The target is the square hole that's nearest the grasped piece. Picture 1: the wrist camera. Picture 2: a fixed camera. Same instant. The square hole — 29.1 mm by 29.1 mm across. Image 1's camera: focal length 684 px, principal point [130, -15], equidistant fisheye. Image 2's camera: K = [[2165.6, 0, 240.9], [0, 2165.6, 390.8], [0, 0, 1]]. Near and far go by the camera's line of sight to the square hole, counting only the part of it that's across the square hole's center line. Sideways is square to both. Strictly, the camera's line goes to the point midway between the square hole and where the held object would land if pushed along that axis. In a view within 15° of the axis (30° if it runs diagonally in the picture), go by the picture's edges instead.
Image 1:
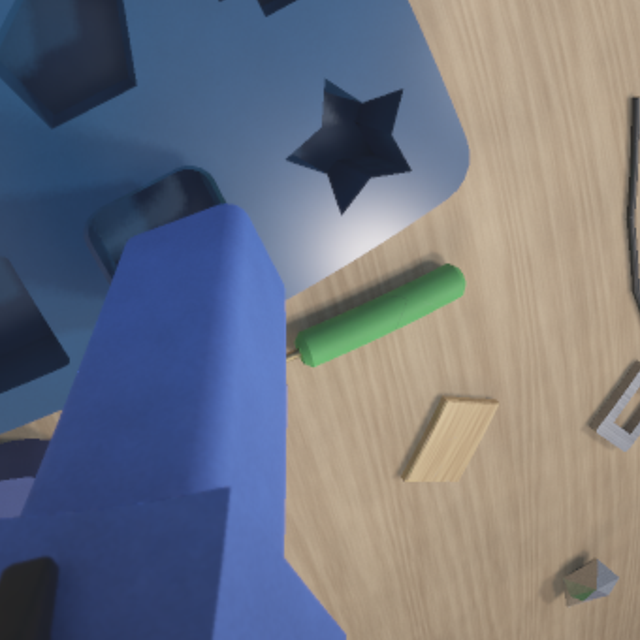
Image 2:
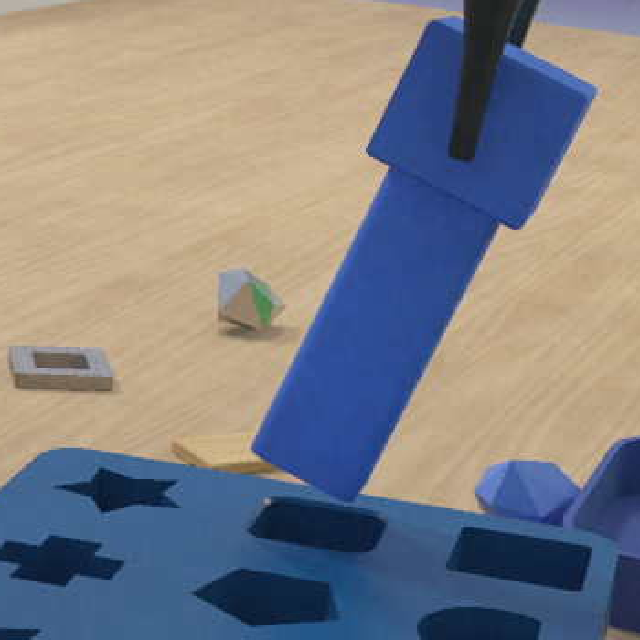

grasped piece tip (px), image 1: [204, 272]
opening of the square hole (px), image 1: [169, 248]
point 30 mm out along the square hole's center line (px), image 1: [193, 301]
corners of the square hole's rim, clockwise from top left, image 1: [79, 222], [199, 161], [255, 269], [140, 328]
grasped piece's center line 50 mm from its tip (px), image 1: [172, 457]
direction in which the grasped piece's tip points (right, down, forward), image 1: [0.18, -0.18, 0.97]
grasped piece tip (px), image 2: [308, 465]
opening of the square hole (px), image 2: [317, 523]
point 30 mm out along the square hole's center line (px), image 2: [330, 401]
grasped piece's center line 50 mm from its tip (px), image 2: [404, 277]
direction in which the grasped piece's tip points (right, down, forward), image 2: [-0.43, 0.87, 0.26]
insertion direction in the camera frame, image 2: [-0.09, 0.95, 0.29]
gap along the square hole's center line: 12.5 mm
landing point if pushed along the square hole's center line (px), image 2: [303, 515]
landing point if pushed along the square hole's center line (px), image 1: [194, 252]

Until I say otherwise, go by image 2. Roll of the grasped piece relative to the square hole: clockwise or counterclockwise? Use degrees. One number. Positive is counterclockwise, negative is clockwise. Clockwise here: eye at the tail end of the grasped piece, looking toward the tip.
0.0

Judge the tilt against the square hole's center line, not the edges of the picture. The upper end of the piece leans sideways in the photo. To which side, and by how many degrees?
Right, 20.1°

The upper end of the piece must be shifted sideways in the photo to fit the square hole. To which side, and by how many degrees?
Left, 20.1°

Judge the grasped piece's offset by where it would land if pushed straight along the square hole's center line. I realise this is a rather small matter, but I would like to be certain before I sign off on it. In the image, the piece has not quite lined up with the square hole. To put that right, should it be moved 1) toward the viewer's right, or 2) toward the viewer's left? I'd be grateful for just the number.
1

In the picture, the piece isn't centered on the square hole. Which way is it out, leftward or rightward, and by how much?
Leftward, 3.5 mm

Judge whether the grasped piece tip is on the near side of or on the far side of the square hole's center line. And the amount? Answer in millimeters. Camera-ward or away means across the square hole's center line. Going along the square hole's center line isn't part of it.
far side, 4.4 mm

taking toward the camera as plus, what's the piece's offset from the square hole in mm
-4.4 mm
